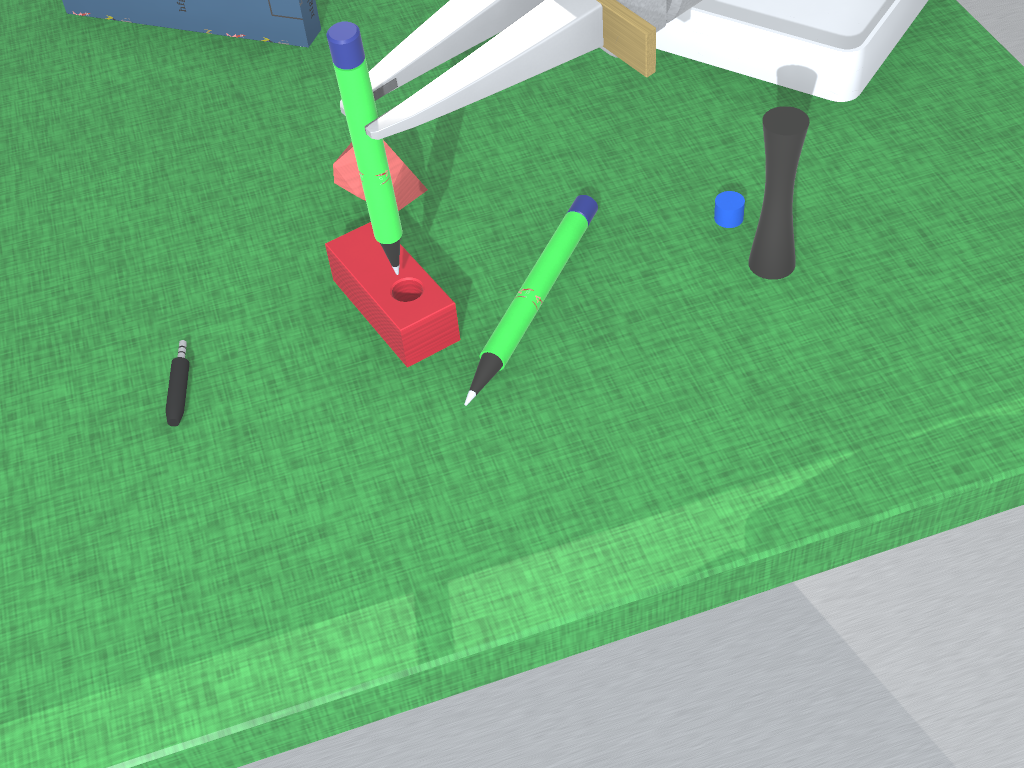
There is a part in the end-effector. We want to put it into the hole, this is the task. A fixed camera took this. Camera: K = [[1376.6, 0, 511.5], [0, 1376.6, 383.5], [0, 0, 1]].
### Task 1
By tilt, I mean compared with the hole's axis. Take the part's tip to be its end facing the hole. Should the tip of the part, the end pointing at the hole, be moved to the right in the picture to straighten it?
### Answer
No
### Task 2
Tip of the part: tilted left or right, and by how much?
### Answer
Right by 1.5°
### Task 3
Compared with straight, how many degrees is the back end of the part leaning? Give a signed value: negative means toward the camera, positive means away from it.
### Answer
-6.3°
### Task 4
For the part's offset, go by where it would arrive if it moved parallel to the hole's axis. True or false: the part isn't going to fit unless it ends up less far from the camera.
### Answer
True
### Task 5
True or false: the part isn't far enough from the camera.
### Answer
False
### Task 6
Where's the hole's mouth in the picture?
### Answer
x=407, y=289
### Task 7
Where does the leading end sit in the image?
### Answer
x=397, y=273
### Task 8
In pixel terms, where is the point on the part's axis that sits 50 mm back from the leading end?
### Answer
x=381, y=201
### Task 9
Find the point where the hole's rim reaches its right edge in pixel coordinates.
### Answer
x=422, y=286
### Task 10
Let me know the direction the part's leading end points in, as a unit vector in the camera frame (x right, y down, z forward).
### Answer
[0.08, 0.57, 0.82]
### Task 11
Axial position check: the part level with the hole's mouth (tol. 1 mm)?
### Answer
No
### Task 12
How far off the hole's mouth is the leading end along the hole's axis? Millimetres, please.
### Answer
7 mm
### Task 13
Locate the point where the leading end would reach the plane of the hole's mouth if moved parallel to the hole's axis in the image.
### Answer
x=399, y=284
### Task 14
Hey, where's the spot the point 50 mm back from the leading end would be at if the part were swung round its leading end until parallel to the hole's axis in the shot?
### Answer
x=382, y=192
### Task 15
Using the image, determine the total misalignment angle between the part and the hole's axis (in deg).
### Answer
6.5°
